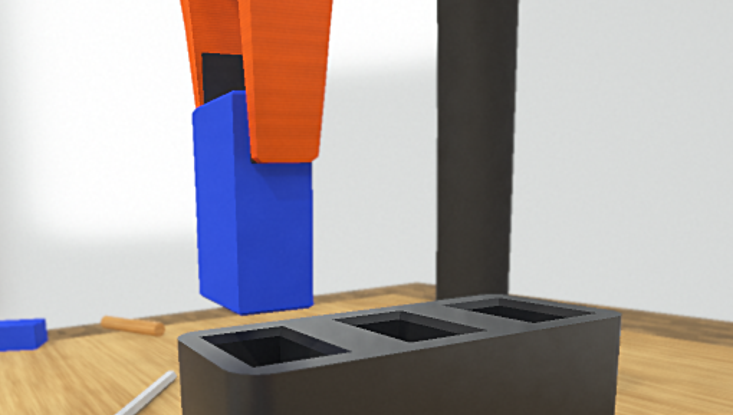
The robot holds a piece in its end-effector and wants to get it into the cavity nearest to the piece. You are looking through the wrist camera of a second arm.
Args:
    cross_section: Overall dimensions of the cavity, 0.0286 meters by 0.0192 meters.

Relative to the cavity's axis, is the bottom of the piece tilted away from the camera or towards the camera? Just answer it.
away
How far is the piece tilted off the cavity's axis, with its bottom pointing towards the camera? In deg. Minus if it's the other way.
-1.7
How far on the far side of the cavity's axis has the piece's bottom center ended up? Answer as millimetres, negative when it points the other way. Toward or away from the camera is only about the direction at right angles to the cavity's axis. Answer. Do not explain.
6.2
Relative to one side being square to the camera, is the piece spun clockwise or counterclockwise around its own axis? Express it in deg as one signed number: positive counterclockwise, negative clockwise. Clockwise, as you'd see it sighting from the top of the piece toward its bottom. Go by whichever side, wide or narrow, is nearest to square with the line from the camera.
22.7
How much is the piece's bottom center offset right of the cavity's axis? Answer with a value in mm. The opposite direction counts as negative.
-3.6
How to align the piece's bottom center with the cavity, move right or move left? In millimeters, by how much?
right, 3.6 mm
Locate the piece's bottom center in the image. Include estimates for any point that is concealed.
[252, 302]
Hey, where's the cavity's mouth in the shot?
[270, 343]
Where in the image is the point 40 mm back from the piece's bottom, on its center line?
[247, 126]
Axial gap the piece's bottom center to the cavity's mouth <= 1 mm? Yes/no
no
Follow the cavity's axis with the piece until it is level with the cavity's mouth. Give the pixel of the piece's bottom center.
[254, 338]
